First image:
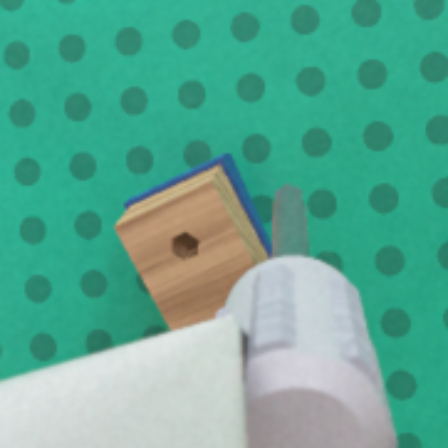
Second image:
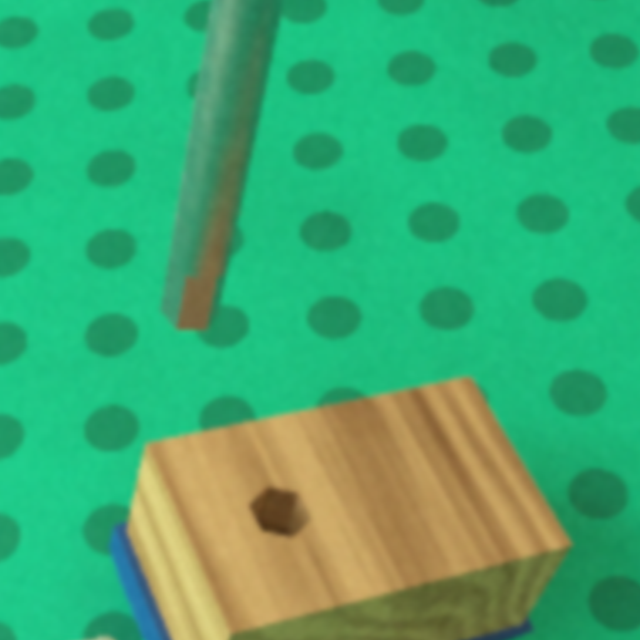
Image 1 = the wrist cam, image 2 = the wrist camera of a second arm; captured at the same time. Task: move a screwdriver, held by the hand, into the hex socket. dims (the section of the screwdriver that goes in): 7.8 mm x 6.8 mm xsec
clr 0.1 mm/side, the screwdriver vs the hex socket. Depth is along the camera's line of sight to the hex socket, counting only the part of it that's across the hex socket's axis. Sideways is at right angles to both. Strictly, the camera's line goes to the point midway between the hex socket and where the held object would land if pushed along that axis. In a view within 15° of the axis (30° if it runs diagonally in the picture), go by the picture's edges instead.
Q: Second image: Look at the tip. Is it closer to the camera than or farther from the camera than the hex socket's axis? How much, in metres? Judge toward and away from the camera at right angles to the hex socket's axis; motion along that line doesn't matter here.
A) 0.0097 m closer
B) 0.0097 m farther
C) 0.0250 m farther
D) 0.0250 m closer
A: C
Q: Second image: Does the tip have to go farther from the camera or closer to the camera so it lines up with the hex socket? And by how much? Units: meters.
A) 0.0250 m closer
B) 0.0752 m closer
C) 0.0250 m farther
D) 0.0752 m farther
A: A
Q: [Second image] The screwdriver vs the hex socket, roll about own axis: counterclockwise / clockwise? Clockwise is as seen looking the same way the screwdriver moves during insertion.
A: Counterclockwise
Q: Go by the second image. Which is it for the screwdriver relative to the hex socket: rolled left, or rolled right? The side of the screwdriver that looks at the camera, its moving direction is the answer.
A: Right
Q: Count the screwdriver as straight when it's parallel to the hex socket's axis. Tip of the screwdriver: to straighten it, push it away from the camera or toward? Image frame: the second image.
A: Away
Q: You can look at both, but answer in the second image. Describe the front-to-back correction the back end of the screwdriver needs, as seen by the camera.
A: Leaning toward the camera
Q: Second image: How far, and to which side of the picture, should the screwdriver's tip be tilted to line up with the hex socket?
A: 2° to the left
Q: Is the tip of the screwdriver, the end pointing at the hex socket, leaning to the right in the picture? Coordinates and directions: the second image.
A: Yes
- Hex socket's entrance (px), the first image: [185, 246]
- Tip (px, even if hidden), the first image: [288, 197]
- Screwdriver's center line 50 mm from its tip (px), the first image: [290, 256]
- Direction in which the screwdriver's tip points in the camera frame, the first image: [-0.01, -0.22, 0.97]
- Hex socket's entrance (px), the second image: [280, 511]
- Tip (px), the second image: [189, 314]
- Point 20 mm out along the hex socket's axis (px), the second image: [315, 411]
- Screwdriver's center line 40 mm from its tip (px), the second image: [236, 59]
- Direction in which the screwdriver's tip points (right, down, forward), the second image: [-0.15, 0.65, 0.74]
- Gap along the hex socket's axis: 0.0031 m
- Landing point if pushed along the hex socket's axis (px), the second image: [185, 330]
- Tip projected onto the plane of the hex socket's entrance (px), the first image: [289, 194]
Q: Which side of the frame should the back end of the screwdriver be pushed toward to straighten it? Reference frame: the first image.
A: Left
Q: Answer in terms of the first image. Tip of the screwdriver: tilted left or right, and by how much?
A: Left by 3°
